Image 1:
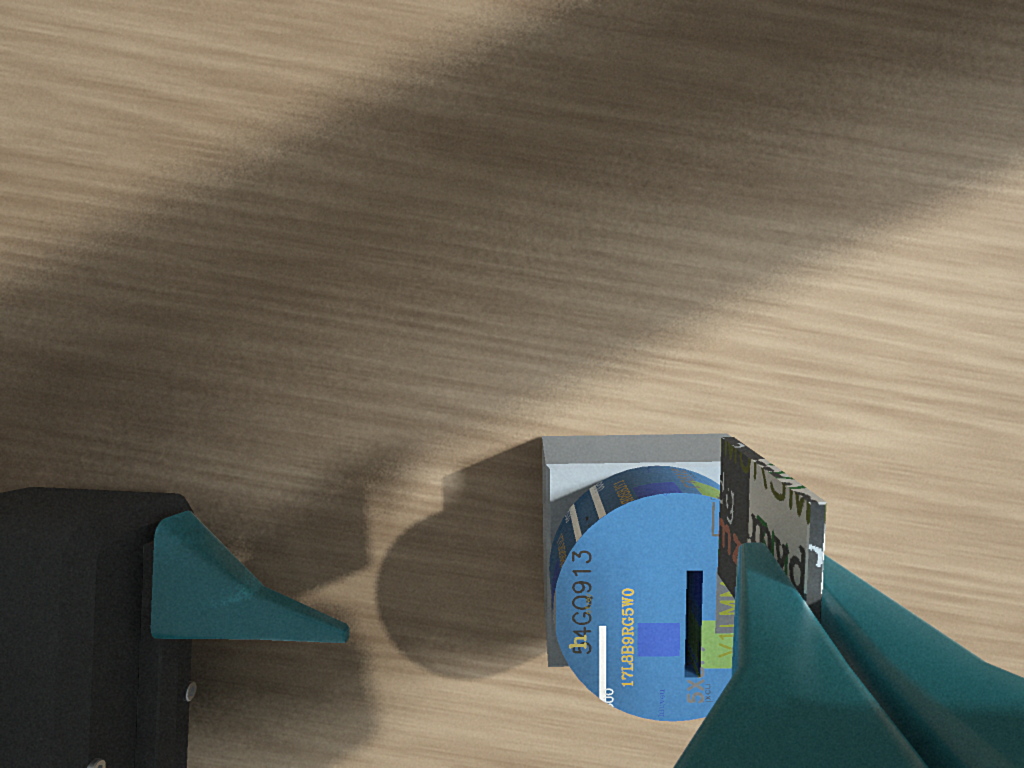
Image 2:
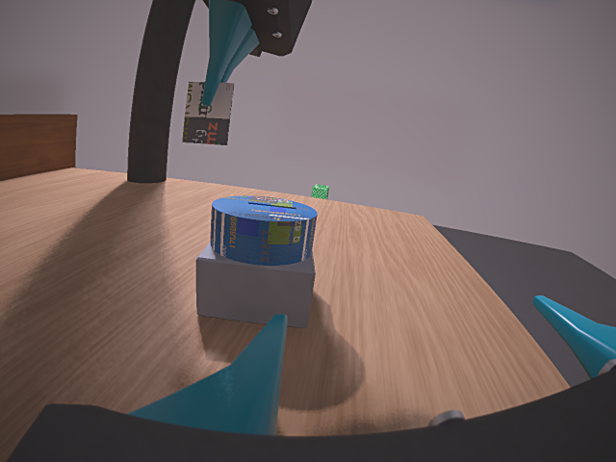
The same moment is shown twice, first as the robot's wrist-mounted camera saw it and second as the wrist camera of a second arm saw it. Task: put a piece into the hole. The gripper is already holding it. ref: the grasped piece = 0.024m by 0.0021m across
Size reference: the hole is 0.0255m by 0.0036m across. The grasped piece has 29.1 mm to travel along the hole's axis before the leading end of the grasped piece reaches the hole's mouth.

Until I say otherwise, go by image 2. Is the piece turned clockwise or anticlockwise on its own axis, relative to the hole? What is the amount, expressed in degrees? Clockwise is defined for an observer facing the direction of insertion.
0 degrees
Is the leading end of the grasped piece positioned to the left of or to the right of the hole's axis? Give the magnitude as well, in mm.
Left, 38.0 mm
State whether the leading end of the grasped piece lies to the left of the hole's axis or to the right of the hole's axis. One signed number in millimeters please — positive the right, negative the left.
-38.0
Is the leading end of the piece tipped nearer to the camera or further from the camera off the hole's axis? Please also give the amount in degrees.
0 degrees
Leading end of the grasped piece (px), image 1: (725, 506)
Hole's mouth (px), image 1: (693, 624)
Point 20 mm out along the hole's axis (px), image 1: (722, 680)
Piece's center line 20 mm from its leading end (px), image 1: (772, 557)
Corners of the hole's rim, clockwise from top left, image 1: (686, 570), (703, 570), (700, 677), (684, 677)
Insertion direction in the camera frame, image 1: [0.02, -0.14, 0.99]
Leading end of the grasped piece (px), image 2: (204, 143)
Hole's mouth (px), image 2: (272, 205)
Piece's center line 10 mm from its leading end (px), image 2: (206, 124)
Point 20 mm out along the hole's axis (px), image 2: (276, 167)
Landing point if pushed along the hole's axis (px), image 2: (200, 199)
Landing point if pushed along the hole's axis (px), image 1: (681, 459)
